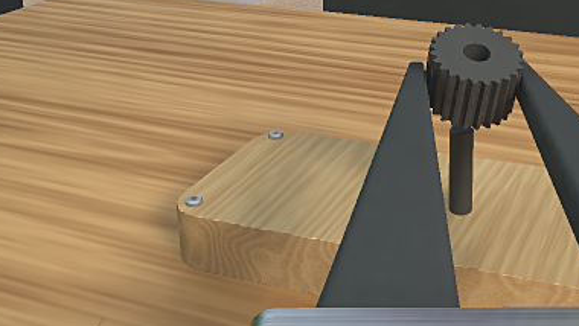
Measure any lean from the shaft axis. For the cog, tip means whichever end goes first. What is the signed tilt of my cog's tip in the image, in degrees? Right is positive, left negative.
-8°

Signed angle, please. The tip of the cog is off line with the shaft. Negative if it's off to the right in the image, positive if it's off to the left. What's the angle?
8°

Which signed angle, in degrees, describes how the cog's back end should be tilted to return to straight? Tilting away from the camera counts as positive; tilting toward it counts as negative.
+21°

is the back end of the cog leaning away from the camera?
no

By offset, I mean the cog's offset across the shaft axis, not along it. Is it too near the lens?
Yes

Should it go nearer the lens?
No

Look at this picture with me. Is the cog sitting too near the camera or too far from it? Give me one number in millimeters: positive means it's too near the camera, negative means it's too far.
+7.9 mm

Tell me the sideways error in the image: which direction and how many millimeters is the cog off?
Right, 1.2 mm

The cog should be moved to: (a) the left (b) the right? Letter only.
a
